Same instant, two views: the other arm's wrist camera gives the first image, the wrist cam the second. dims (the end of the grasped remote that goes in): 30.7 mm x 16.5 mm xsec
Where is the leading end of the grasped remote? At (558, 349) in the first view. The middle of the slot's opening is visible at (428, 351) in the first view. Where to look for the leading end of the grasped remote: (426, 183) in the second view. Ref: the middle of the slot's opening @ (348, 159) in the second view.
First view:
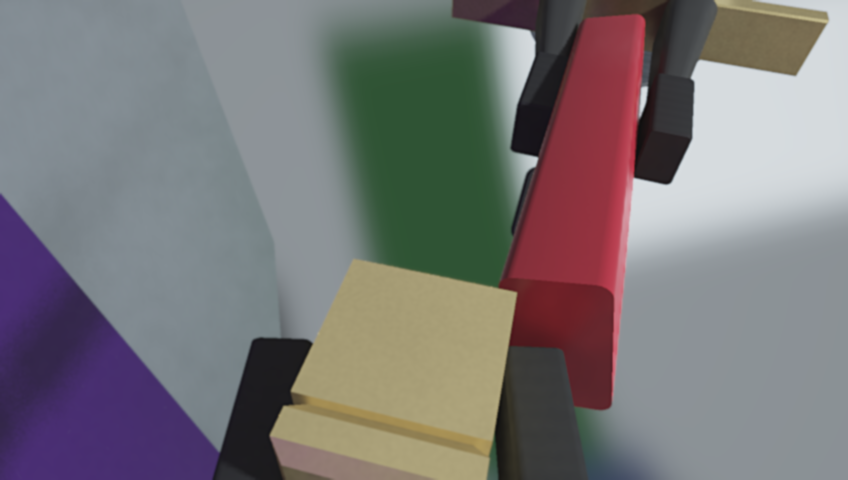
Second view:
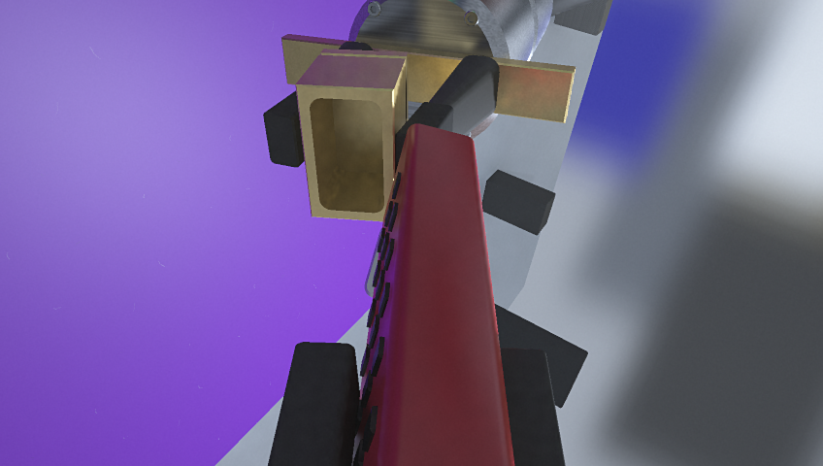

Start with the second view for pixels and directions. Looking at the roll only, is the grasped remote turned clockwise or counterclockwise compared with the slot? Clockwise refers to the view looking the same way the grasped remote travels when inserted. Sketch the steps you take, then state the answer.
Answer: Across its tip, its midline runs from (394, 176) to (457, 191)
Matched to the slot, that would run from (393, 183) to (459, 184)
So it's rolled about 14° clockwise
Final answer: clockwise
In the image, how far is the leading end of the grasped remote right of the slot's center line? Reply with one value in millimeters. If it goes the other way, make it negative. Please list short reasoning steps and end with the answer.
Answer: Tip at (426, 183), slot at (348, 159)
Gap along the axis ≈ 3.0 mm
Pushed straight in, it lands at (427, 177)
Its miss has a component of 80.9 px right
Scale that way ≈ 3.92 px/mm
Offset = 80.9 / 3.92 = 20.6 mm
Final answer: 20.6
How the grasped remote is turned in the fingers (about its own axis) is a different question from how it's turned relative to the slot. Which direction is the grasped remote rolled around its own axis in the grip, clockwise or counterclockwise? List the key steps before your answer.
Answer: Across its tip, its midline runs from (394, 176) to (457, 191)
Square in the fingers, that would run from (393, 183) to (459, 184)
So it's rolled about 14° clockwise
Final answer: clockwise
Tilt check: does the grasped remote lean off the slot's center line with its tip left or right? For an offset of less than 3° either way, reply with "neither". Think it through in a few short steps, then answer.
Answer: Tip at (426, 183)
50 mm back along its center line: (423, 328)
If it were straight, that would be at (401, 325)
The difference has a component of 21.6 px right
At about 5.58 px/mm, that's 21.6 / 5.58 = 3.9 mm
Its back end leans asin(3.9 / 50) = 4° that way, so its tip points left
Final answer: left
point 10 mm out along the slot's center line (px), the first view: (441, 306)
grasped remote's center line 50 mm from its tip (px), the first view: (592, 169)
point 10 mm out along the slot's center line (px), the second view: (340, 178)
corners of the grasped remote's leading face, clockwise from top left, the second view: (409, 121), (477, 138), (441, 238), (381, 224)
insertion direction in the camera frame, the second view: [0.11, -0.58, 0.81]
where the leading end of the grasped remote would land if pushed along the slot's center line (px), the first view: (557, 365)
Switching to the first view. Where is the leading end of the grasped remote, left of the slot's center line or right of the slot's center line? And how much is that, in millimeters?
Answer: right, 20.4 mm
